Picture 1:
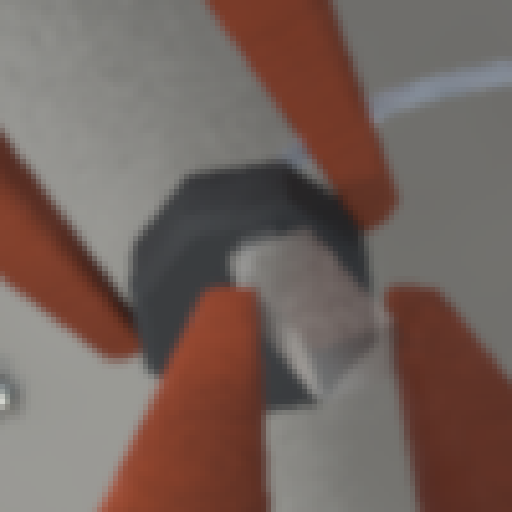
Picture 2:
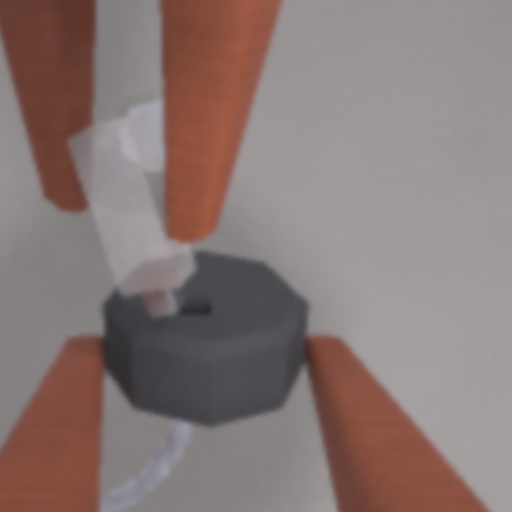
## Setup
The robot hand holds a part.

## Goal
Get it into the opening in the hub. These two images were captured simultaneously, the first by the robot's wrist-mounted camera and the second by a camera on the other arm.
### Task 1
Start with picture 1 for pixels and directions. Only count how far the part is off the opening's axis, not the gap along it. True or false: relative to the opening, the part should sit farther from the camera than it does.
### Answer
True
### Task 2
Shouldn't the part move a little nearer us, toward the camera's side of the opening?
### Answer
No
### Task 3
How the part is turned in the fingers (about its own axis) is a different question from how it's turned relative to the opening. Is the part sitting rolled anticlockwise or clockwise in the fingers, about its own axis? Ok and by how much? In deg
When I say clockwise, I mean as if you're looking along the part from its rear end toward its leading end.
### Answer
Unclear from this view: probably between 5° anticlockwise and 42° anticlockwise. I'd look again from closer, or from another side.
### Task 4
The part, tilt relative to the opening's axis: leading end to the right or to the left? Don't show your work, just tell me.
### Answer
left
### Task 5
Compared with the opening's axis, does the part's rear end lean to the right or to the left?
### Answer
right
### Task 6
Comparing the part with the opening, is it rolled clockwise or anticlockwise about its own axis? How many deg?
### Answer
Unclear from this view: somewhere between 47° clockwise and 10° clockwise. I'd look again from closer, or from another side.
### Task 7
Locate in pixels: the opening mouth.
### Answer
(255, 289)
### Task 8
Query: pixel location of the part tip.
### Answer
(258, 249)
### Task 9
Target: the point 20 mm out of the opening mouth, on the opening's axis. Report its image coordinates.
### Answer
(258, 364)
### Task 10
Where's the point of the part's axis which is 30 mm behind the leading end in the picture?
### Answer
(349, 352)
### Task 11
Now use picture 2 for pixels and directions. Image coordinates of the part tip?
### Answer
(168, 309)
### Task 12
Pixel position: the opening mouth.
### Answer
(193, 305)
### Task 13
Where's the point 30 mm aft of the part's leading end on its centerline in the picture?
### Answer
(111, 141)
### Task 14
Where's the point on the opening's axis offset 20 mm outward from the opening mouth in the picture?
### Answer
(196, 202)
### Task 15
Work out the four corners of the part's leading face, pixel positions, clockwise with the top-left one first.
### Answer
(159, 304), (187, 300), (177, 314), (148, 318)
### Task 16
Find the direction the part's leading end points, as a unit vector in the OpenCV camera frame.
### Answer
[0.31, 0.87, 0.38]
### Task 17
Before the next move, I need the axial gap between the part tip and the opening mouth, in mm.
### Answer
3.6 mm
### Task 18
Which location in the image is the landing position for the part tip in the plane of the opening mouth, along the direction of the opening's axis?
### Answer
(167, 327)
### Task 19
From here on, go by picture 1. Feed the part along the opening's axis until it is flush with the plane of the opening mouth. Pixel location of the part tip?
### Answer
(257, 237)
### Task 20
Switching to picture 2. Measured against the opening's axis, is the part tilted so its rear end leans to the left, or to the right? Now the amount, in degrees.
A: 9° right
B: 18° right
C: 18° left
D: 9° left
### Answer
C
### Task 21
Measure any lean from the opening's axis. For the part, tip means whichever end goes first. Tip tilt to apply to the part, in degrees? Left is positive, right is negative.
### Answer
+18°
